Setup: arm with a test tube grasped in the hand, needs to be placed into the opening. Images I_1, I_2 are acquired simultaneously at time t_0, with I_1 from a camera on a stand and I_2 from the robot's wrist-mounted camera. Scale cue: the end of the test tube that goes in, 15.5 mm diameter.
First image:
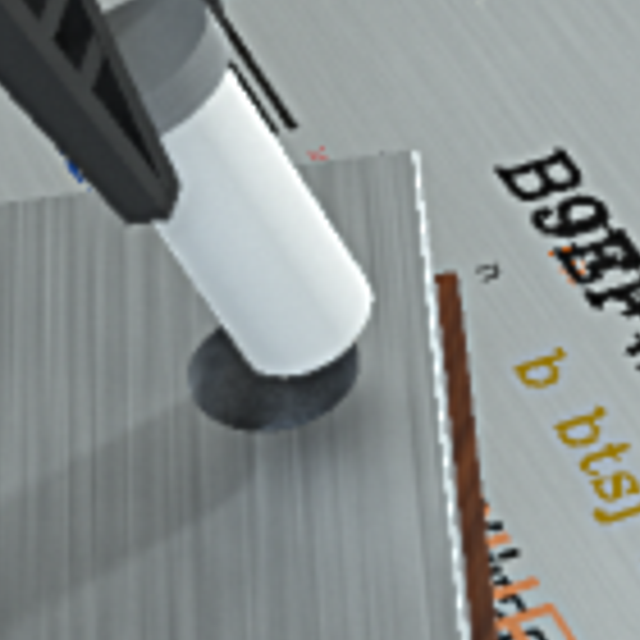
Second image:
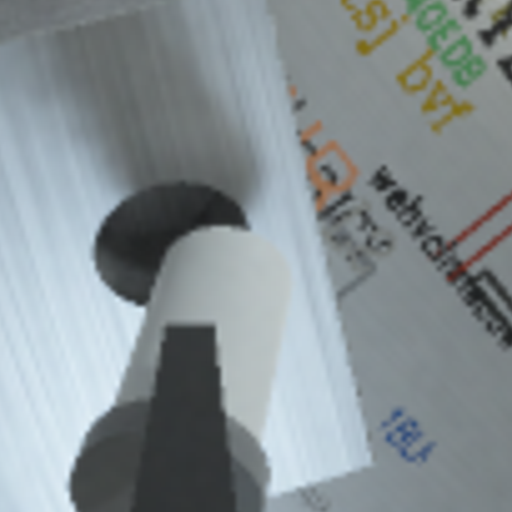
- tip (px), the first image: (311, 328)
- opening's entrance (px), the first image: (272, 368)
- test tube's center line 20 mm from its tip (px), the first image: (226, 200)
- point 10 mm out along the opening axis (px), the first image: (260, 304)
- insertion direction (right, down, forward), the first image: [0.15, 0.68, 0.72]
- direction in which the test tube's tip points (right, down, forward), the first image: [0.47, 0.66, 0.59]
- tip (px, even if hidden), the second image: (227, 275)
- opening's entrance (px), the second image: (172, 247)
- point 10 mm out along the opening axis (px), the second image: (187, 291)
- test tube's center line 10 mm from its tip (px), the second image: (215, 321)
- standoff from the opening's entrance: 6.9 mm
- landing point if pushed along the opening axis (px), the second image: (216, 245)
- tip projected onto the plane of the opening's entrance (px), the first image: (319, 372)

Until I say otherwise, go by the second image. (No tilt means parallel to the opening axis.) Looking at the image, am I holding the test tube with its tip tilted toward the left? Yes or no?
No

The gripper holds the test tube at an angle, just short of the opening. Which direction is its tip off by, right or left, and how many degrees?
Right, 19.0 degrees

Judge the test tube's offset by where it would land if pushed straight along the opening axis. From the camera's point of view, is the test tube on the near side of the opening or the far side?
The far side.

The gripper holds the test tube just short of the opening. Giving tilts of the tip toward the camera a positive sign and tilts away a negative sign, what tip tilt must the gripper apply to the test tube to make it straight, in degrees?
+6.1°

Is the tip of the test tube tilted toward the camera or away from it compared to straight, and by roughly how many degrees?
Away from the camera, 6.1°

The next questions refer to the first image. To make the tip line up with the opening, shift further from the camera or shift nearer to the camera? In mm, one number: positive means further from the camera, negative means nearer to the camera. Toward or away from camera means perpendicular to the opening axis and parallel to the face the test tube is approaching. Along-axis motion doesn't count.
2.0

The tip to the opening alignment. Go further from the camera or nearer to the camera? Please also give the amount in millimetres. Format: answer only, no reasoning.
2.0 mm further
